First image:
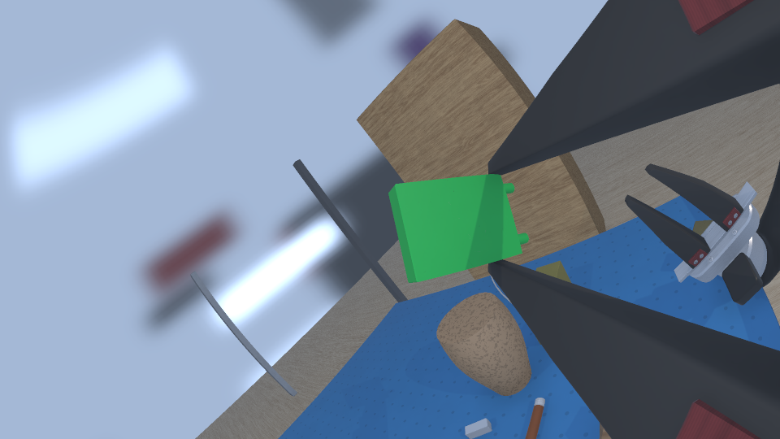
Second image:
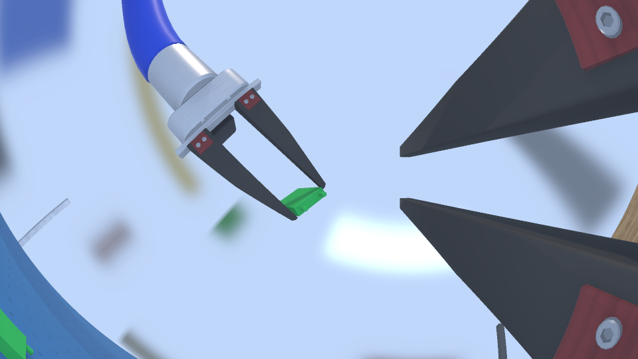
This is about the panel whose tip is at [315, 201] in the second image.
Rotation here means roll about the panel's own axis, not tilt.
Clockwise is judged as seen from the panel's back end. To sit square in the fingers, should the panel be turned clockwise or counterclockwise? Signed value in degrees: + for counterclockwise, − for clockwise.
-14
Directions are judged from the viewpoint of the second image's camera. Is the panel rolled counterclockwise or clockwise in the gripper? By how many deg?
14° clockwise
